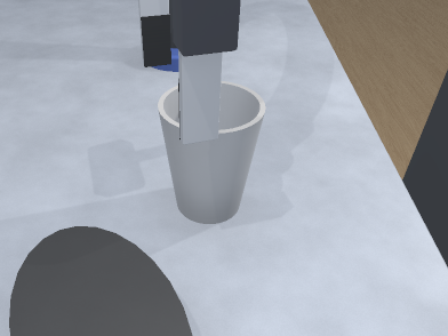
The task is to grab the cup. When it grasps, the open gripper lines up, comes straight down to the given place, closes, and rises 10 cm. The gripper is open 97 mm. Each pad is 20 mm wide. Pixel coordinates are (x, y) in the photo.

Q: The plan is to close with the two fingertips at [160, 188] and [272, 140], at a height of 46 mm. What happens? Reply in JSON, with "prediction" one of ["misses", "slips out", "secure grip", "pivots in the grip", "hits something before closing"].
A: {"prediction": "secure grip"}
